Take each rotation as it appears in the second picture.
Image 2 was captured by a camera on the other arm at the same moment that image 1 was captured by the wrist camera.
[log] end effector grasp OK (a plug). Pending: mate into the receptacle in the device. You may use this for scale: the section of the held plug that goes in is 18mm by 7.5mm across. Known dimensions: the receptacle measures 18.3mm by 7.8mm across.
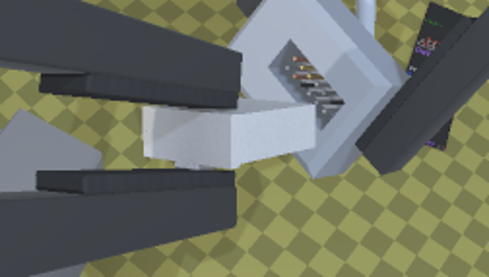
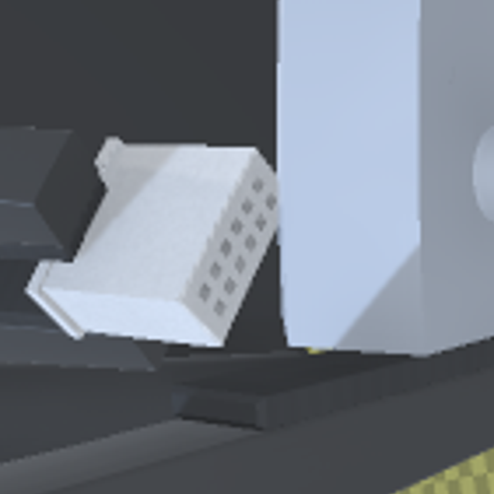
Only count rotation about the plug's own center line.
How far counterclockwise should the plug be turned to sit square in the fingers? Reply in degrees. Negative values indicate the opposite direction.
-3

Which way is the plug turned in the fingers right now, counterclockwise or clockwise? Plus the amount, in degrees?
3 degrees counterclockwise
